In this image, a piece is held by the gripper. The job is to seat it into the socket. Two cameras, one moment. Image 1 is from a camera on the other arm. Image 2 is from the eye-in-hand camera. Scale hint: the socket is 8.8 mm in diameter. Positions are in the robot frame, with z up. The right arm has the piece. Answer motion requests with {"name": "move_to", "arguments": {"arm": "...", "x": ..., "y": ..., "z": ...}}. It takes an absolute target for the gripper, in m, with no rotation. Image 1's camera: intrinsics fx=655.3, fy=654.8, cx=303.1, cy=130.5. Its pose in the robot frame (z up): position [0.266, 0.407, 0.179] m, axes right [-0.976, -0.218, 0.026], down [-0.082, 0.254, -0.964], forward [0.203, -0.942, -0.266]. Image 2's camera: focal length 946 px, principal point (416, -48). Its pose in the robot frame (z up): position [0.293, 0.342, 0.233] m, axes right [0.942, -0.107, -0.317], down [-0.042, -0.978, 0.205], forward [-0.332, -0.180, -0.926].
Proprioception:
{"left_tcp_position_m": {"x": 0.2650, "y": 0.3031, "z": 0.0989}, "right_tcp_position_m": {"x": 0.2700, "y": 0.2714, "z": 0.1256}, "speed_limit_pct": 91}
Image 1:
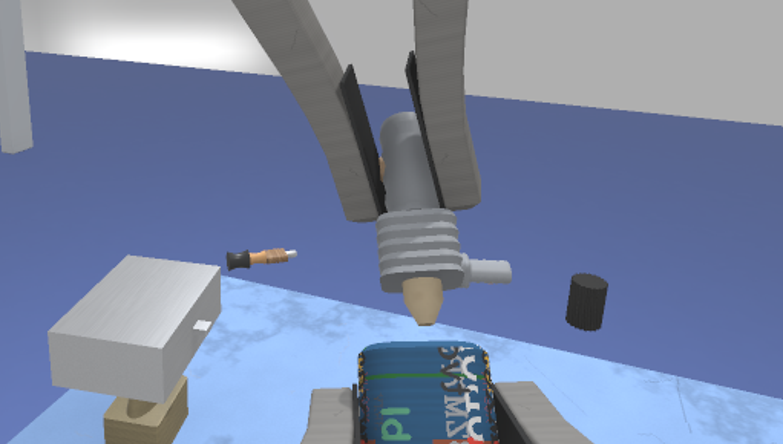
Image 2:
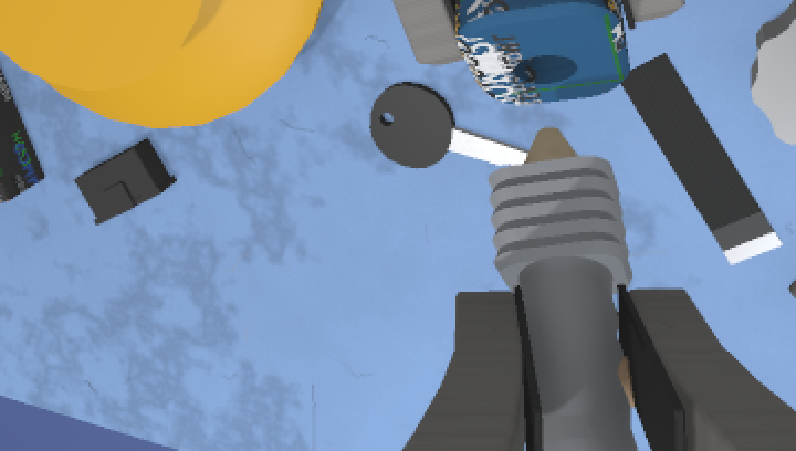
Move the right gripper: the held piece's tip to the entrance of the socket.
{"name": "move_to", "arguments": {"arm": "right", "x": 0.2699, "y": 0.2797, "z": 0.1236}}
